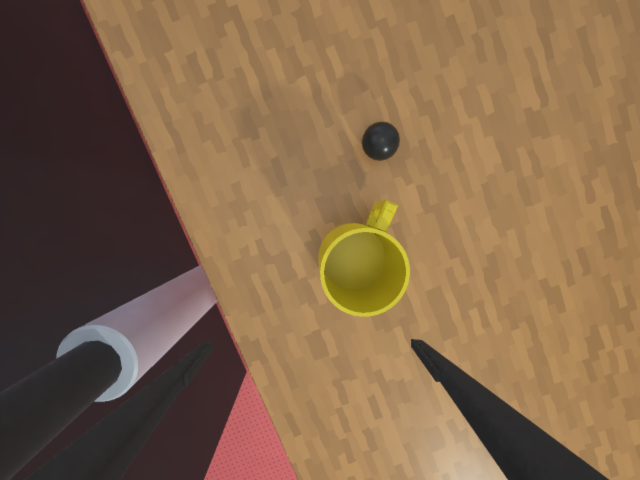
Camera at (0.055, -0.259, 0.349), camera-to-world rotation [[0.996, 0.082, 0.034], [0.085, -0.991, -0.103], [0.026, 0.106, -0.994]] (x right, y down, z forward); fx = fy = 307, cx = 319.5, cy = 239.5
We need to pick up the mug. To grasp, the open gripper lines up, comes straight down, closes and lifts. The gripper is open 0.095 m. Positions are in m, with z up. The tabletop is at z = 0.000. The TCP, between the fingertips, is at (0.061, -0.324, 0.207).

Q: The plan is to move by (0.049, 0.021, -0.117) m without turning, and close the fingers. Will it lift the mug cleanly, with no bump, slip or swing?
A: No.
